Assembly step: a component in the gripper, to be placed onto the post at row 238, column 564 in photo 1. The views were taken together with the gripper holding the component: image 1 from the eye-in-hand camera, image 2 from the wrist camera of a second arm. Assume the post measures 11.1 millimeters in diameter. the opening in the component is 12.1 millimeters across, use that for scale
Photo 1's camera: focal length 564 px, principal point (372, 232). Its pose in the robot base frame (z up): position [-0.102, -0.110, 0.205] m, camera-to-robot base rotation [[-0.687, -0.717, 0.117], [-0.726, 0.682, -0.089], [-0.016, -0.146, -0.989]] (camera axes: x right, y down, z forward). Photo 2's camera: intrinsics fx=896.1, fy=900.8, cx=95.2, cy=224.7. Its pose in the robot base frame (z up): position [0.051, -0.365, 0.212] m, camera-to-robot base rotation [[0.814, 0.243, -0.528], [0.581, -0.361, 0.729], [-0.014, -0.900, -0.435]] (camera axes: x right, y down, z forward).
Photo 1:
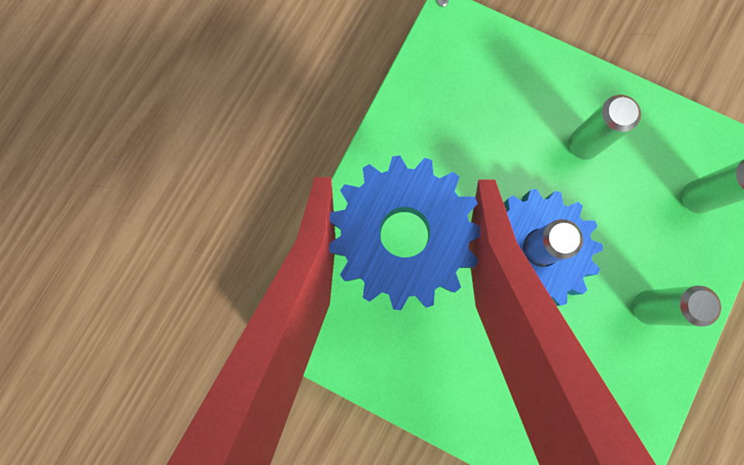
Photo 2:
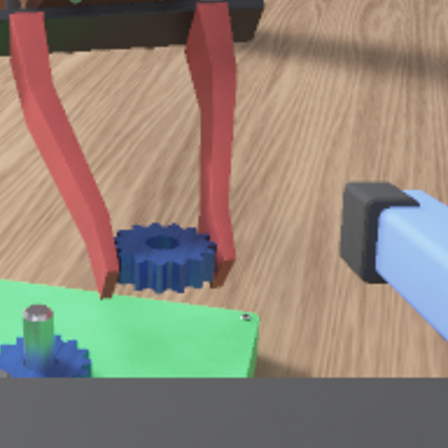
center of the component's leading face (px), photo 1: (404, 235)
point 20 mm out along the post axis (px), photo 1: (591, 226)
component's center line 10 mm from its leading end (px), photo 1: (404, 232)
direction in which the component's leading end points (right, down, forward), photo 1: [0.04, 0.09, 1.00]
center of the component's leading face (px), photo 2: (161, 270)
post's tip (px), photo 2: (37, 309)
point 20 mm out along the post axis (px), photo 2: (35, 258)
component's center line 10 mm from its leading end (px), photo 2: (162, 244)
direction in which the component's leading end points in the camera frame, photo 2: [0.00, 0.93, 0.38]
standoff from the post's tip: 9.9 mm
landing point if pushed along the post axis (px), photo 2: (161, 295)
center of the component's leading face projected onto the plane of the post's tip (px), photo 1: (402, 240)

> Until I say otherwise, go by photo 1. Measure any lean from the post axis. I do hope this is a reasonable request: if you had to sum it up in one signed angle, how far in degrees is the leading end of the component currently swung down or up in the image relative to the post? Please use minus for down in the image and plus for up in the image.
+3°

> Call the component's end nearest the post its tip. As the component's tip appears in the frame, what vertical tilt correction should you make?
Tip tilted down

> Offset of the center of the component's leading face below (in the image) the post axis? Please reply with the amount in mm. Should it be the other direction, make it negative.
0.6

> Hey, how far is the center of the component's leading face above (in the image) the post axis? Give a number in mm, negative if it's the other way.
-0.6
